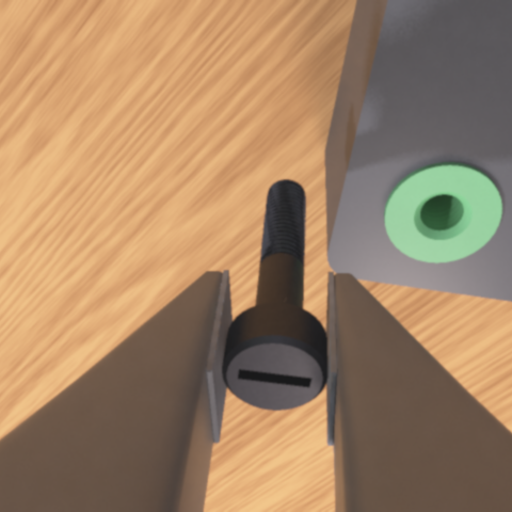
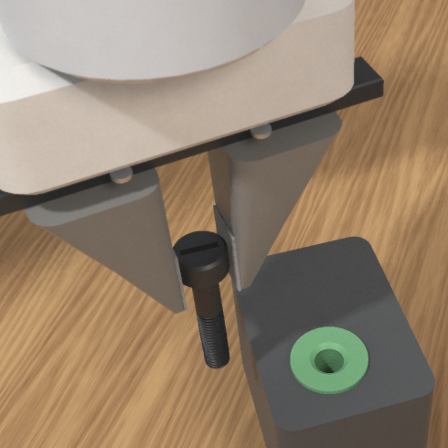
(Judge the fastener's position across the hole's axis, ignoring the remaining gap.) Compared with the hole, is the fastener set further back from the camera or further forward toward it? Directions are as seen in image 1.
Further forward
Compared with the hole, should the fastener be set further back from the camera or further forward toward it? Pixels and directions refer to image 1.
Further back
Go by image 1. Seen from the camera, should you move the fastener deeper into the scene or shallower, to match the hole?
Deeper
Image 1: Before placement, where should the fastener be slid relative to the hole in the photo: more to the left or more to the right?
It should be slid more to the right.
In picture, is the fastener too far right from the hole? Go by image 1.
No
